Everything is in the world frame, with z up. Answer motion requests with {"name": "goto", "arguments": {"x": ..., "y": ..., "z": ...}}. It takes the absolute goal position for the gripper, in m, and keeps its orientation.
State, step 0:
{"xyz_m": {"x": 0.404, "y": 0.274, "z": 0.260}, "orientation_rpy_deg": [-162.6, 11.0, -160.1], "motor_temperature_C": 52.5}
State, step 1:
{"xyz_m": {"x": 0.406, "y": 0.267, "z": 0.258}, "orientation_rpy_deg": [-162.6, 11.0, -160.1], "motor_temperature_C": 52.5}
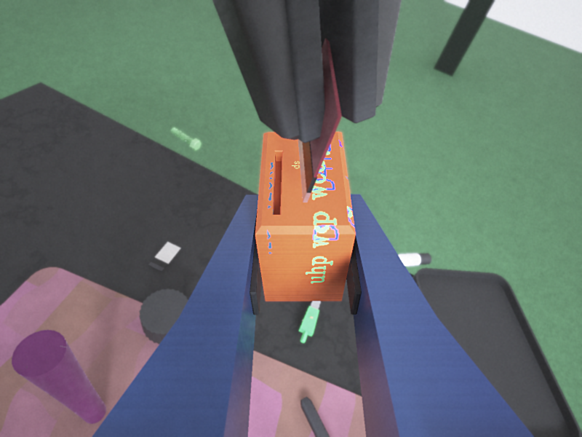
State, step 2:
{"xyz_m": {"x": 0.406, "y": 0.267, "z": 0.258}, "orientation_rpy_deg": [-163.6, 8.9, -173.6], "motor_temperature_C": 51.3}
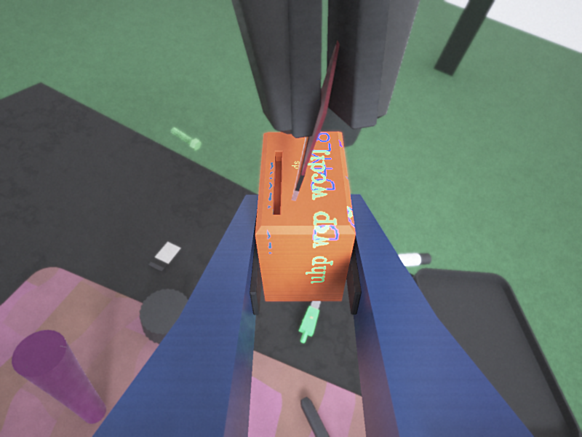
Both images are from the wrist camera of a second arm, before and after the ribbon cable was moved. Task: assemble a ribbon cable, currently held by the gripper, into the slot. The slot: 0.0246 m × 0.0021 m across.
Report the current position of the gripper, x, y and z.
{"x": 0.406, "y": 0.267, "z": 0.258}
